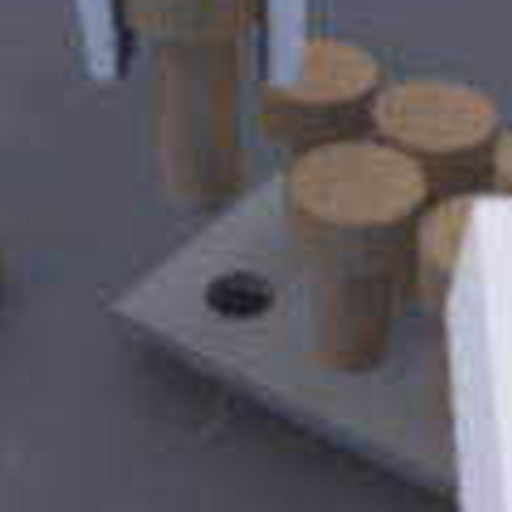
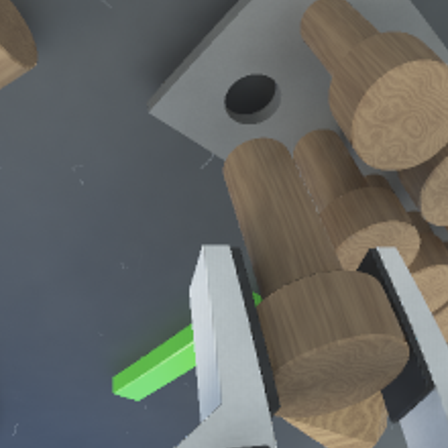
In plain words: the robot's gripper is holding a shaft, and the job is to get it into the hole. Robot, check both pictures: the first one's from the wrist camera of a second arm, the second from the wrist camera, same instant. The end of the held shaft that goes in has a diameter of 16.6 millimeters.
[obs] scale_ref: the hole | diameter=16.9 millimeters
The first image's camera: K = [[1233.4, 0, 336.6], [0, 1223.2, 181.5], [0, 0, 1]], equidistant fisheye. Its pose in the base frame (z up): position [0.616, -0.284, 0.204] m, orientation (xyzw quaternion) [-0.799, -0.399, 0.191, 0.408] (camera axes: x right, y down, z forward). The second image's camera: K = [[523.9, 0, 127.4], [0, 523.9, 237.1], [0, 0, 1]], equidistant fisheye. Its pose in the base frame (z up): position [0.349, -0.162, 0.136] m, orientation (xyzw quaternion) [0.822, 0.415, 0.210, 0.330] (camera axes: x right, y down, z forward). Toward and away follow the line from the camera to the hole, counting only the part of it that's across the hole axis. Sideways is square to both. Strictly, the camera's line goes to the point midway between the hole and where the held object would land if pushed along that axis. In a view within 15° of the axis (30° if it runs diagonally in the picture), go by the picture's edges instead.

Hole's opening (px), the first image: (241, 294)
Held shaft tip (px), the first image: (204, 195)
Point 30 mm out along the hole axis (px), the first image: (237, 192)
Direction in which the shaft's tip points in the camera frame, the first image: [-0.02, 0.80, 0.59]
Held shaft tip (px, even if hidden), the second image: (255, 161)
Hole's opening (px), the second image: (253, 100)
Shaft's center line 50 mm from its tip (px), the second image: (321, 338)
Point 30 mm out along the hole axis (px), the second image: (284, 165)
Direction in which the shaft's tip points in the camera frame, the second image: [-0.07, -0.72, 0.69]
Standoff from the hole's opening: 28.9 mm
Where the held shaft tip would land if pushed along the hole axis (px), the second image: (228, 98)
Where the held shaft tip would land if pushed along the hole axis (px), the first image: (209, 293)
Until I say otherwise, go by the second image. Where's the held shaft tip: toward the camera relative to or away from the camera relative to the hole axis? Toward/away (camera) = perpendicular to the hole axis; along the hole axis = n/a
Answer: Toward
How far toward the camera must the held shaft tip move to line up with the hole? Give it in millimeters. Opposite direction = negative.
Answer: -3.9
